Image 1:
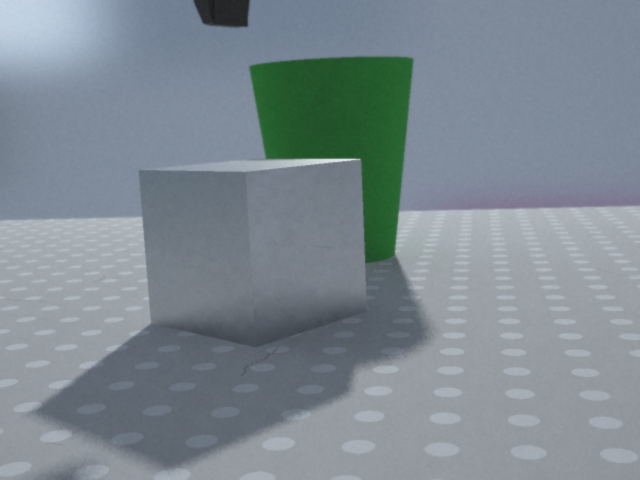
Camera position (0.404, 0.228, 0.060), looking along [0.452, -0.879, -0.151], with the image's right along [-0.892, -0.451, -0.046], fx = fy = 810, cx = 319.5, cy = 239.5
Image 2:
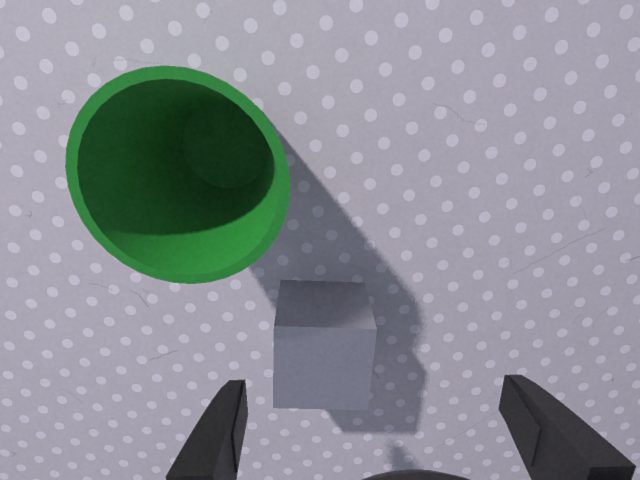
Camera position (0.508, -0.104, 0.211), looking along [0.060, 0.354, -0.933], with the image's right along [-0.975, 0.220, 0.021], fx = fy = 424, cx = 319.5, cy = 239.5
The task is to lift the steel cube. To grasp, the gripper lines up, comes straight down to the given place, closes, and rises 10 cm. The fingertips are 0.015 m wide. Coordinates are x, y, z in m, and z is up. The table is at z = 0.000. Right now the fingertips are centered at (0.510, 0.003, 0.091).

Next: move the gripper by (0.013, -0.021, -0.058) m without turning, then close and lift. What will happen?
The fingers miss it, and close on air.
